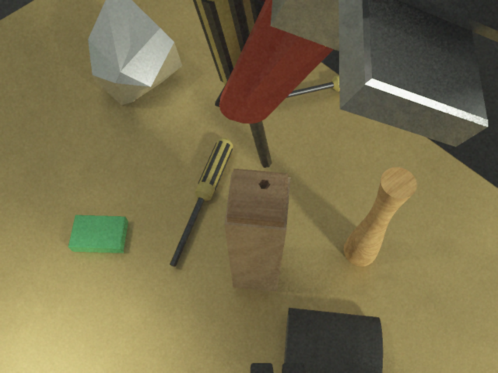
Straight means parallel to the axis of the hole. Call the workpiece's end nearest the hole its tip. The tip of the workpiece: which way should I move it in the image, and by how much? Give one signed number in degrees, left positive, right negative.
7°
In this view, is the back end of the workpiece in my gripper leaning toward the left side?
Yes
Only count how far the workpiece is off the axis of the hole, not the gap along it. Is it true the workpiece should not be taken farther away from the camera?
No
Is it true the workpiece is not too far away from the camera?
Yes
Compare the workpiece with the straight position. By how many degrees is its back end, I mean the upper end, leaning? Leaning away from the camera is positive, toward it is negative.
-6°
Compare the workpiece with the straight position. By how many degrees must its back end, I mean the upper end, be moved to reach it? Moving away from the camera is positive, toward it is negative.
+6°
